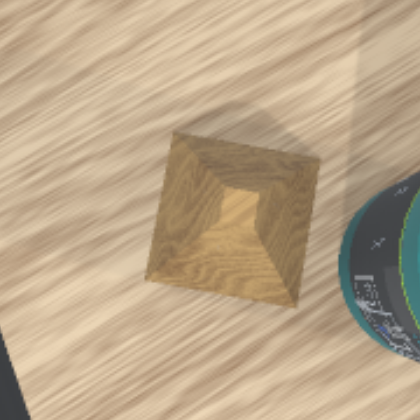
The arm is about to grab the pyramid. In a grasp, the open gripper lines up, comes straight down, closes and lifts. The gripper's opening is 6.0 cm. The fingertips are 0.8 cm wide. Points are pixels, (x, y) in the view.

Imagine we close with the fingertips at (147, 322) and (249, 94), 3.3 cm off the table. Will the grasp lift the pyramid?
No.
